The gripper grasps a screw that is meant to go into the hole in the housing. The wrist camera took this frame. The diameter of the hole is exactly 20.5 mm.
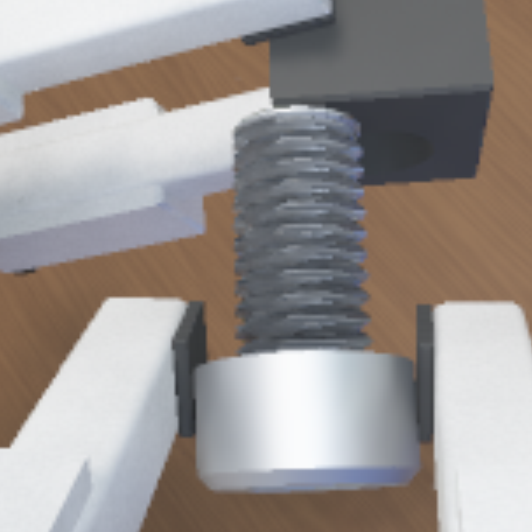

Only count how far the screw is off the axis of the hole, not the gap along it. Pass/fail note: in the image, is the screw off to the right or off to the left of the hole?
Off to the left
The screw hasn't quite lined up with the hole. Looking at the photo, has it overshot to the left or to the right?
It has overshot to the left.
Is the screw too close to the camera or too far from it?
Too close
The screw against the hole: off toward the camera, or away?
toward the camera
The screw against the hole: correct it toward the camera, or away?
away
